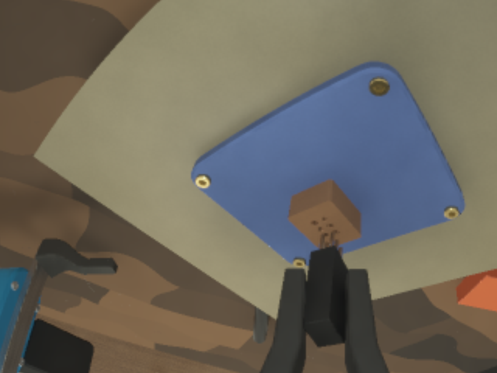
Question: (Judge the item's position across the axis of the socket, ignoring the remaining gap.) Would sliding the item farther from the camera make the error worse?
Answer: Yes

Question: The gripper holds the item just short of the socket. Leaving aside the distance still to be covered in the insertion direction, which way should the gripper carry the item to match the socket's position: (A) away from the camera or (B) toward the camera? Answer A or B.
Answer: B

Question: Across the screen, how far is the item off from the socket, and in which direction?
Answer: 2.4 mm to the right

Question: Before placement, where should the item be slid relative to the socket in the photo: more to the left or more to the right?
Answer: It should be slid more to the left.

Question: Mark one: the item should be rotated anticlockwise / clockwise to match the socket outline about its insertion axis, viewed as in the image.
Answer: anticlockwise

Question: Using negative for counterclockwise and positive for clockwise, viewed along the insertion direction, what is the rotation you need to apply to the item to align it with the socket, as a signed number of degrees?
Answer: -9.8°

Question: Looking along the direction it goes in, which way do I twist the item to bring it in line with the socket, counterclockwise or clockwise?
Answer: Twist it 9.8° counterclockwise.

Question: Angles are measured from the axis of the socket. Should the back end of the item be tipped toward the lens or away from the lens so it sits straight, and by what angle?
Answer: Away from the lens, 9.4°

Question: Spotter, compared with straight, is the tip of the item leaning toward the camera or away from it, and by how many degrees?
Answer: Away from the camera, 9.4°

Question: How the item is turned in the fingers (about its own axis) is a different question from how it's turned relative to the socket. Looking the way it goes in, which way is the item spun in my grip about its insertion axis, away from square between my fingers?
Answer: Counterclockwise

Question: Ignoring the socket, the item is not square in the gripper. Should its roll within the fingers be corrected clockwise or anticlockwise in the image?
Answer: Clockwise
